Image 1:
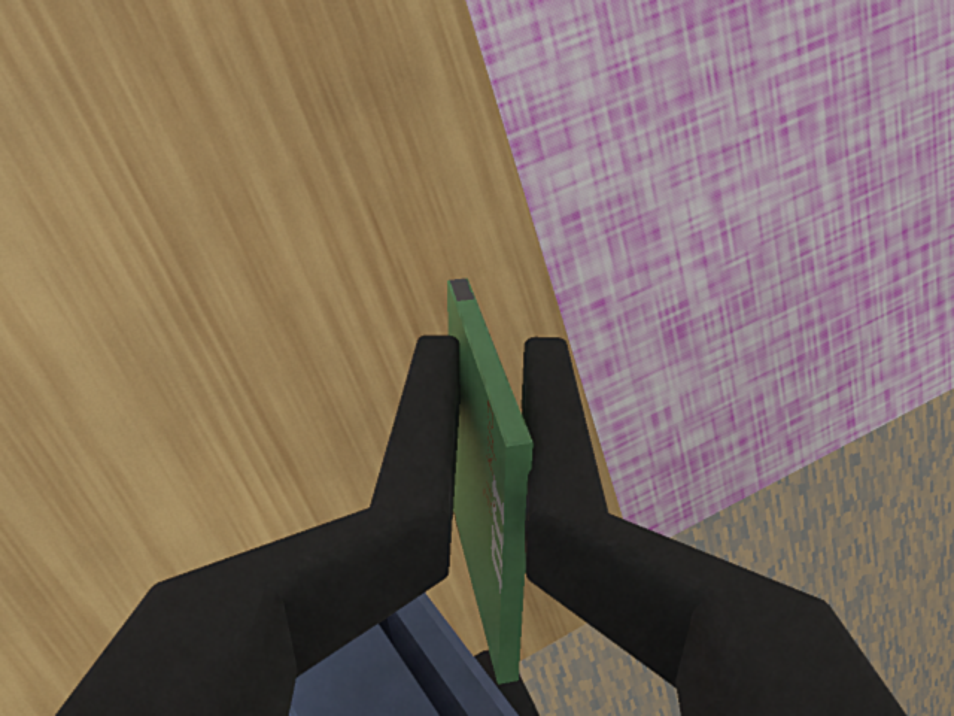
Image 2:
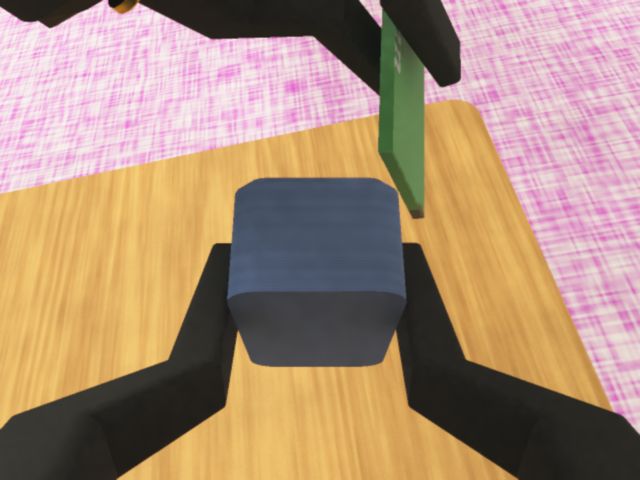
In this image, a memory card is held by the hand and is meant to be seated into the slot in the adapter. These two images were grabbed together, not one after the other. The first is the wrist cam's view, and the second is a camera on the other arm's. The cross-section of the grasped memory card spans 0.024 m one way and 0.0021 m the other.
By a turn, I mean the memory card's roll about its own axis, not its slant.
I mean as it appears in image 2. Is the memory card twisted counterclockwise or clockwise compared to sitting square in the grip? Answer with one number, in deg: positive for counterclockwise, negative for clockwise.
-14
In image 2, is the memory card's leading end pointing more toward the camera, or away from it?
Toward
